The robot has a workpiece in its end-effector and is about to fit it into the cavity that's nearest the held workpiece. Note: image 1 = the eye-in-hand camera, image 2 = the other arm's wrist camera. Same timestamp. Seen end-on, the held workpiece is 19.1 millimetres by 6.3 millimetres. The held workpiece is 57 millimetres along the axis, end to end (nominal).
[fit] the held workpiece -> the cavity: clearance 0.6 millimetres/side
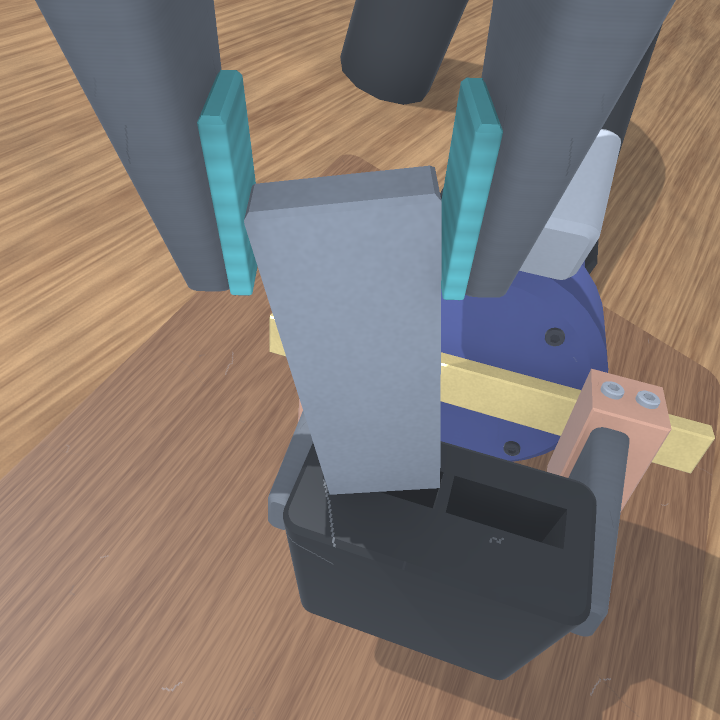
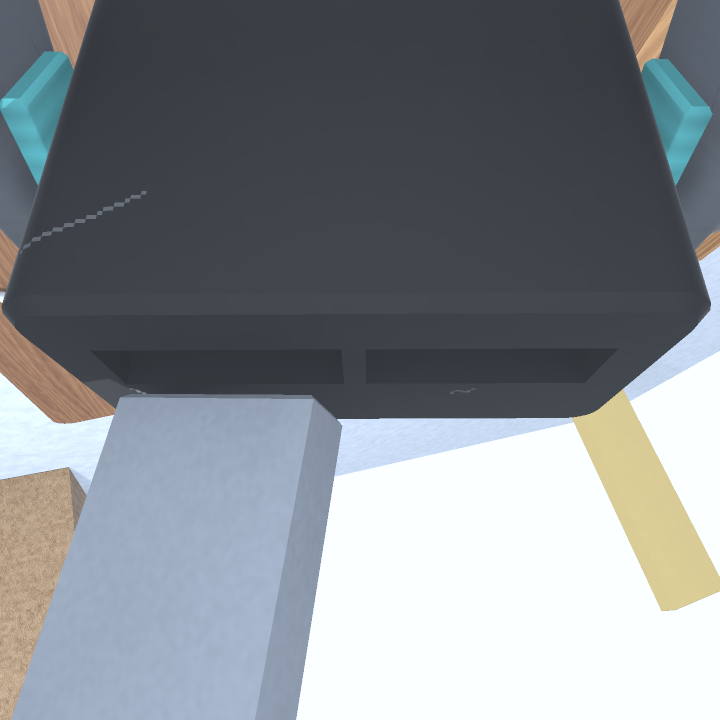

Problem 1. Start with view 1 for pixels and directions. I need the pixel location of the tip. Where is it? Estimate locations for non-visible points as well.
(384, 476)
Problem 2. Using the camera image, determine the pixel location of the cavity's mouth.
(385, 473)
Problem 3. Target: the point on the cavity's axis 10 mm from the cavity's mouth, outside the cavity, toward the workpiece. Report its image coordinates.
(388, 446)
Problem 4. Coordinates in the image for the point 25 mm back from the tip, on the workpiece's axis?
(371, 389)
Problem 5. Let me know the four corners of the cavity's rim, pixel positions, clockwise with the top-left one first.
(339, 441), (443, 472), (434, 509), (325, 475)
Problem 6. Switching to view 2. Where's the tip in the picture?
(231, 405)
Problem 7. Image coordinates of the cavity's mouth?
(226, 368)
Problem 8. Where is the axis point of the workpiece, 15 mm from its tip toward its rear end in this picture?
(185, 587)
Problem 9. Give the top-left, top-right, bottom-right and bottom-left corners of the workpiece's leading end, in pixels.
(131, 393), (311, 394), (334, 416), (166, 413)
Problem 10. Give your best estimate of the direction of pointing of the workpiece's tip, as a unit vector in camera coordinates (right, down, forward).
[0.14, -0.90, 0.41]
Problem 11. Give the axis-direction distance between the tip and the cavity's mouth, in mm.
3
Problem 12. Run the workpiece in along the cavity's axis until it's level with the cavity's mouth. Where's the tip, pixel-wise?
(233, 377)
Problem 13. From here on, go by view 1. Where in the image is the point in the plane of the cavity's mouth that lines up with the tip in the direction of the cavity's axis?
(383, 483)
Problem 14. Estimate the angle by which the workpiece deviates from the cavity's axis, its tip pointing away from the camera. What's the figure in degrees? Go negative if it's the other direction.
-1
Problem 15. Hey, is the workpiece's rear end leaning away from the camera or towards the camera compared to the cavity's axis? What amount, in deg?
1° away
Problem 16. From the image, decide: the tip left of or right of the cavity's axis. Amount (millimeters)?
0 mm
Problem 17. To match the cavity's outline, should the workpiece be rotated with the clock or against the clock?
with
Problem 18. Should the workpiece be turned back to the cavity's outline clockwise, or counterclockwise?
clockwise
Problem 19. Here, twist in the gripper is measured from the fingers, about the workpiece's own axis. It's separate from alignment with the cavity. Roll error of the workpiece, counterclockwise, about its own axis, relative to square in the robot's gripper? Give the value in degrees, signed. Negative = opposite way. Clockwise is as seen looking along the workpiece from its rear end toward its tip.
0
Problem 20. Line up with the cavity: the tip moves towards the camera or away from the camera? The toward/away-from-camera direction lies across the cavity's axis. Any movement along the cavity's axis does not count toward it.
away
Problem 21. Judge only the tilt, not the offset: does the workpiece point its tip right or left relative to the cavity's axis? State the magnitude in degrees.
8° right
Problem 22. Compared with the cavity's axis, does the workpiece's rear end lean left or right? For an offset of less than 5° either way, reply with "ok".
left
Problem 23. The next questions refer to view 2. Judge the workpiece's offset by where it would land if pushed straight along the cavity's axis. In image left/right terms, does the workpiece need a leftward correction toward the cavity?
Yes
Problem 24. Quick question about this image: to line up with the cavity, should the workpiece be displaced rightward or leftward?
It should be displaced leftward.
